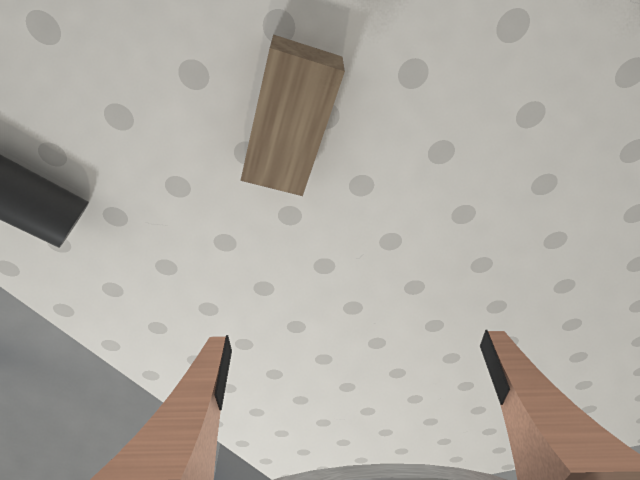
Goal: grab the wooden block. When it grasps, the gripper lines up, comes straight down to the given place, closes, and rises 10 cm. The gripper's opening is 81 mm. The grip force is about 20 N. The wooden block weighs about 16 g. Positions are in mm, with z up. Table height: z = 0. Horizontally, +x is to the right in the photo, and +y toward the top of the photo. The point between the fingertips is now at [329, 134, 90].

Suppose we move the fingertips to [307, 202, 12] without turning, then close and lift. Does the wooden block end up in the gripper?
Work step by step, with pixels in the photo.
Open fingertips: [176, 48] and [402, 42]
Their height above the table: 12 mm
Way in: clear.
The fingers overlap it by 5 mm from their tips.
They only catch its edge, so the first finger pushes it aside.
Answer: No.
